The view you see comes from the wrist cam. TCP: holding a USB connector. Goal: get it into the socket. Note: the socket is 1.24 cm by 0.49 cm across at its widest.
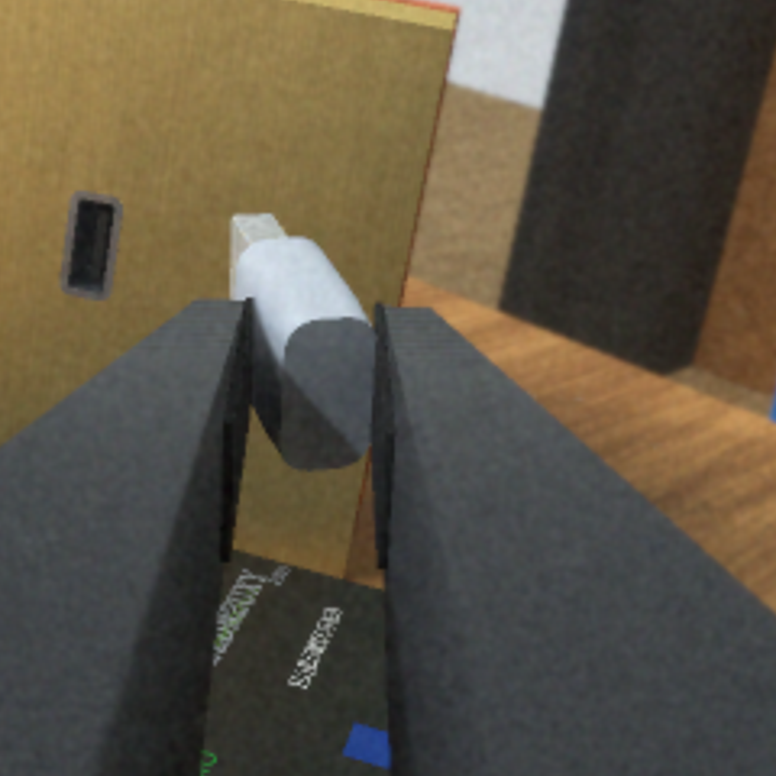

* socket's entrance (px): [90, 246]
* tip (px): [250, 265]
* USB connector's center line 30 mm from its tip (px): [325, 391]
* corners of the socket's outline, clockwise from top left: [78, 197], [115, 205], [102, 293], [67, 286]
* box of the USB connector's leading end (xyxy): [228, 212, 272, 318]
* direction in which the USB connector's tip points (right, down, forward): [-0.26, -0.38, 0.89]
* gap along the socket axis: 34.4 mm
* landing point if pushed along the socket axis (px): [290, 193]
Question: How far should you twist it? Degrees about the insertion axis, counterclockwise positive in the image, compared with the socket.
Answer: -8
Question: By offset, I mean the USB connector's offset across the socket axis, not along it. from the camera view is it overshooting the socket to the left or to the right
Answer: to the right
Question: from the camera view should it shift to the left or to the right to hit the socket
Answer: to the left
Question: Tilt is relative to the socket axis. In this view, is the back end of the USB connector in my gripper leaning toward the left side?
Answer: No
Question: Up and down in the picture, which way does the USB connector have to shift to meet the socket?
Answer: Down
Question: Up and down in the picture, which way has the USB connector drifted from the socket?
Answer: Up
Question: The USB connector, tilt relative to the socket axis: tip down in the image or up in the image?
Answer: up
